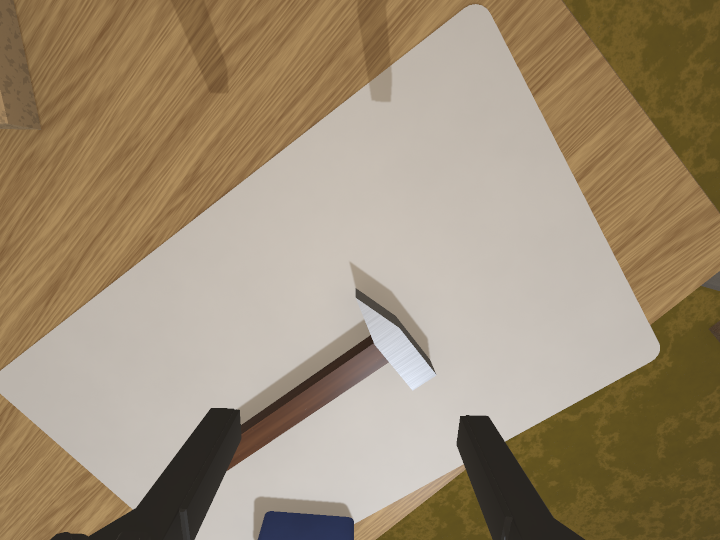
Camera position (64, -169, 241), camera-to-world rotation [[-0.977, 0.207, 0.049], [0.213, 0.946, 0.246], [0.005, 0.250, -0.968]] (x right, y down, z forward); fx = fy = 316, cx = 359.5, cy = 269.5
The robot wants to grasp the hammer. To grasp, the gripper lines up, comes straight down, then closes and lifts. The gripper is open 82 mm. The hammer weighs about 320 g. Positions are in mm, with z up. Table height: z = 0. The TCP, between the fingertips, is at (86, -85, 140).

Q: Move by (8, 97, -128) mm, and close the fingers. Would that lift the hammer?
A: No.

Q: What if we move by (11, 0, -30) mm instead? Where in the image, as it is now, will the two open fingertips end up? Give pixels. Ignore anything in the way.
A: (242, 382) and (416, 387)

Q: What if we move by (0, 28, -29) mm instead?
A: (280, 429) and (447, 433)

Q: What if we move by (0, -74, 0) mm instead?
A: (170, 231) and (426, 240)

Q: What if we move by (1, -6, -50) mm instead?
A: (270, 344) and (425, 349)
